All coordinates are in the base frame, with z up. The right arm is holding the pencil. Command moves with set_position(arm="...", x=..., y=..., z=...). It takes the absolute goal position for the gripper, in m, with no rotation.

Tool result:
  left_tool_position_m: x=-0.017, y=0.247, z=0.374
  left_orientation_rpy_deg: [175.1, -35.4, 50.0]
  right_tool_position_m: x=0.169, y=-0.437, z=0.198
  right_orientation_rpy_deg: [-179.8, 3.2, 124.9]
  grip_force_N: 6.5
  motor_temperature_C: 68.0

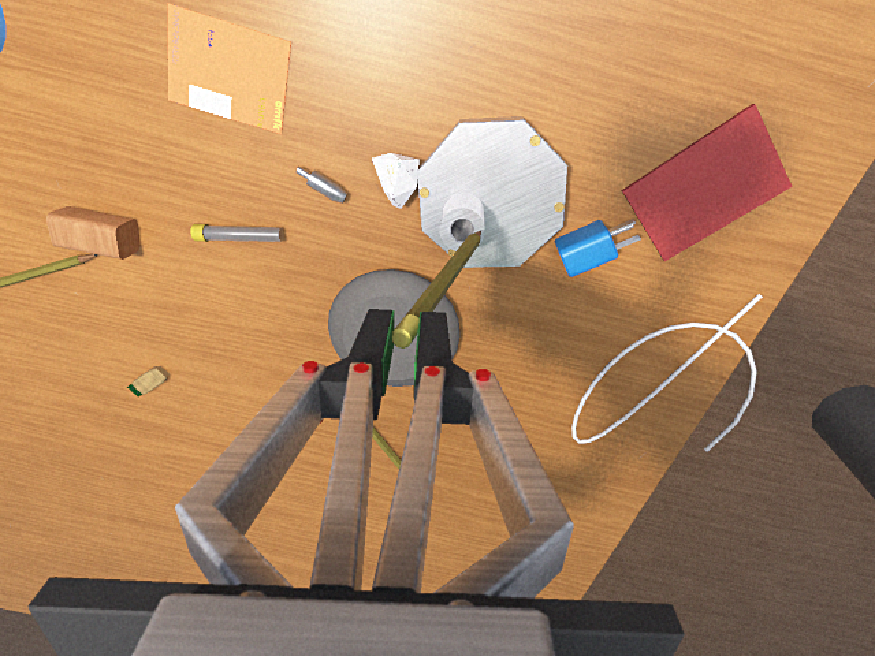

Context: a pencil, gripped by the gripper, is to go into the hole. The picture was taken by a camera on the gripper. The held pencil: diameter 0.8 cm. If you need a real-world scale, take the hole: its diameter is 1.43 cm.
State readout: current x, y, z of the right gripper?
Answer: x=0.169, y=-0.437, z=0.198
